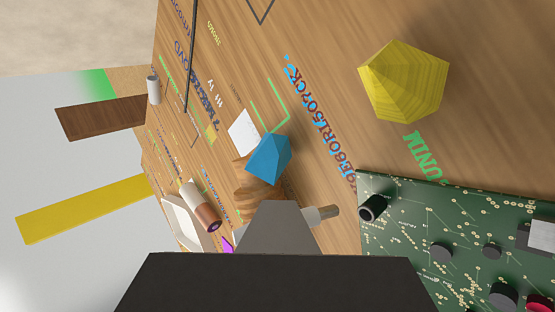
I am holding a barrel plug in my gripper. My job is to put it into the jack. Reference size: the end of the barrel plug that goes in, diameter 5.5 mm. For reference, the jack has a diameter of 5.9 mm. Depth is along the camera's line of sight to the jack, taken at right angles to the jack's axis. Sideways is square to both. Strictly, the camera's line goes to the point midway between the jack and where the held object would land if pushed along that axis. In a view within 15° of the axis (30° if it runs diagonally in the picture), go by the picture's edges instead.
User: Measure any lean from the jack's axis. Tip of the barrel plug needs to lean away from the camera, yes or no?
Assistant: Yes

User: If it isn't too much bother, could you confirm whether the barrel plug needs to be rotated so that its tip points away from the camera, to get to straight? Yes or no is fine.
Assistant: Yes

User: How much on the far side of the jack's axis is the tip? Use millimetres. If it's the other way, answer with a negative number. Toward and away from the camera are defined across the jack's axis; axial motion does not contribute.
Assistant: 7

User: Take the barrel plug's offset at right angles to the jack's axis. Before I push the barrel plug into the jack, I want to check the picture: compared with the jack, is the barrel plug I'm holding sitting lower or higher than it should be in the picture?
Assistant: higher

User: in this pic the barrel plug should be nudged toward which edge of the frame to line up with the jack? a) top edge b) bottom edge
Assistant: b

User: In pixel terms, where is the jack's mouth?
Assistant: x=365, y=214

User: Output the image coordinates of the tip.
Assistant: x=336, y=209

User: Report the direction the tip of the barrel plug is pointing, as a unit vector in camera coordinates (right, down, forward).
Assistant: [0.93, -0.16, 0.33]

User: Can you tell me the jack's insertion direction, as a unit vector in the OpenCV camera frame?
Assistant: [0.73, -0.33, 0.60]

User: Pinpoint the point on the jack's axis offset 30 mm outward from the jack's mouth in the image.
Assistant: x=321, y=256

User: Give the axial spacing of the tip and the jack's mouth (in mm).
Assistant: 4 mm

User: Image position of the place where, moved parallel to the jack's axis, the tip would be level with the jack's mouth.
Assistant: x=341, y=205
